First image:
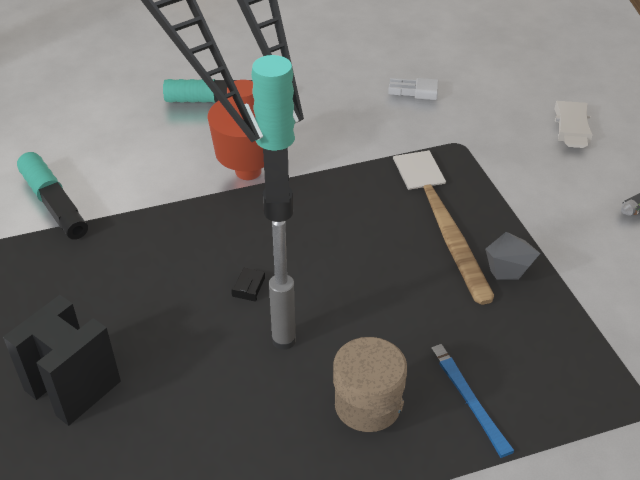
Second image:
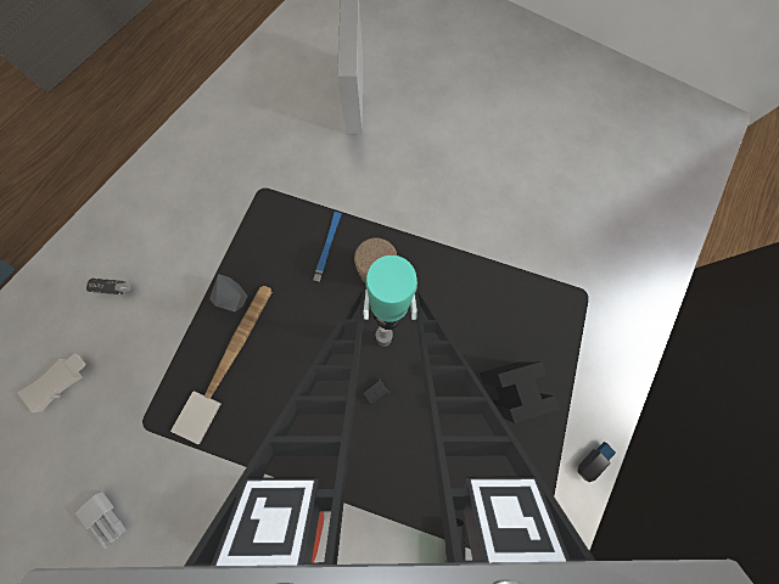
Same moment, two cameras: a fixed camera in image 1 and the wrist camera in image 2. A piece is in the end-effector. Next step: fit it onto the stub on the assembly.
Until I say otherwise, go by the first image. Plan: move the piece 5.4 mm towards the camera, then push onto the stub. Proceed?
Not yet. That move goes the wrong way. Move the piece 5.4 mm away from the camera. Then slide it straight on.
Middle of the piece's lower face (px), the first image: (278, 212)
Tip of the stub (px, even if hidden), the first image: (278, 218)
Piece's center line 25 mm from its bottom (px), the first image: (276, 177)
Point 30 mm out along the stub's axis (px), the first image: (276, 177)
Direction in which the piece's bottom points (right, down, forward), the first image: [0.00, 0.72, 0.70]
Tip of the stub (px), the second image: (384, 326)
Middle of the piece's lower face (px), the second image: (388, 318)
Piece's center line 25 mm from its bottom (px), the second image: (388, 311)
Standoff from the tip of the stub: 9.9 mm
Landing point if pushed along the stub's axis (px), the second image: (388, 320)
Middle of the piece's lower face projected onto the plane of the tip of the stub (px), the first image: (279, 225)
